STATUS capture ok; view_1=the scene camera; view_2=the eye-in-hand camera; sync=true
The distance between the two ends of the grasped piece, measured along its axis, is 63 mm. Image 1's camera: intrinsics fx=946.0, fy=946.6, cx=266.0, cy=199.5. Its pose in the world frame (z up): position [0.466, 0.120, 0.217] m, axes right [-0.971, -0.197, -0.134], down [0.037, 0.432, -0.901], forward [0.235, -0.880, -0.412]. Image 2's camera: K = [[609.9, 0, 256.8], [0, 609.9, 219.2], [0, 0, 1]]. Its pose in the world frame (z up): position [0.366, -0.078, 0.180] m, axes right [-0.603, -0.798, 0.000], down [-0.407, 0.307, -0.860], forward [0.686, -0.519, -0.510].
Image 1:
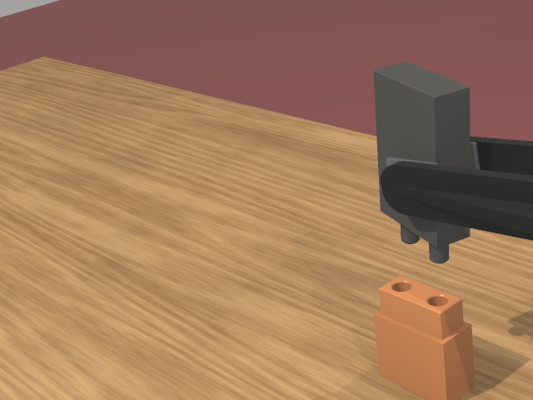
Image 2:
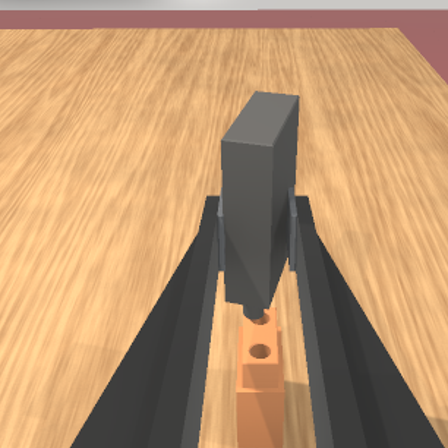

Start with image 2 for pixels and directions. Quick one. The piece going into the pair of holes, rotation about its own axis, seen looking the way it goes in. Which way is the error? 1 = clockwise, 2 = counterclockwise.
1

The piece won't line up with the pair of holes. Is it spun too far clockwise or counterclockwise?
It's spun 14° too far clockwise.

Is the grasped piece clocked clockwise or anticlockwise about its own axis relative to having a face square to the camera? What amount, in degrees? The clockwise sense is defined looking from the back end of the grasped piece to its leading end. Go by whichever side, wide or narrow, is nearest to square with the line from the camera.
clockwise, 14°

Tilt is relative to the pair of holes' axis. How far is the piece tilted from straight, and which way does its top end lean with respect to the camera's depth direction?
3 degrees, top end toward the camera

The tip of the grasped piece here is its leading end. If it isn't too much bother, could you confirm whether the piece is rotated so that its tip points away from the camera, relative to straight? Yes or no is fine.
Yes

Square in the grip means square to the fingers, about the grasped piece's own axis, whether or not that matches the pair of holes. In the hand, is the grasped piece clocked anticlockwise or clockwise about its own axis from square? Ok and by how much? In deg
clockwise, 14°

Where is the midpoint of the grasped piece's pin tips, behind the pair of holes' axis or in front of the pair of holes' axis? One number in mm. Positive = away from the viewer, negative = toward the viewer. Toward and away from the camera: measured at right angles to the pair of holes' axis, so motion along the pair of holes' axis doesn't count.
-4.0

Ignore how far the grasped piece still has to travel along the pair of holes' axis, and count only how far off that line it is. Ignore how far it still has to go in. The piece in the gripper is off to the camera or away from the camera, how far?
To the camera, 4.0 mm.
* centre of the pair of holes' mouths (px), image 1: (419, 293)
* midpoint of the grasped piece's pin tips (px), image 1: (424, 249)
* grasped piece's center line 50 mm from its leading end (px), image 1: (420, 116)
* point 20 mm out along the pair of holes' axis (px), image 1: (415, 244)
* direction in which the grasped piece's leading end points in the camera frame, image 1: [0.10, 0.89, 0.44]
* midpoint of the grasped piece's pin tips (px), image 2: (260, 296)
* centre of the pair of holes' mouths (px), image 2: (260, 333)
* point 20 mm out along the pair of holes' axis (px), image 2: (260, 286)
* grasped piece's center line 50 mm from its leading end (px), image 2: (262, 159)
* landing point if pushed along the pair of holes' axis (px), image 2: (260, 341)
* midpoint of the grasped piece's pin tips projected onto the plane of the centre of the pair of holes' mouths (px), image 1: (427, 296)

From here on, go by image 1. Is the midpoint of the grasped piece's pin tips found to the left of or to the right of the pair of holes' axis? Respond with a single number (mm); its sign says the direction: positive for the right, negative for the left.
2.9
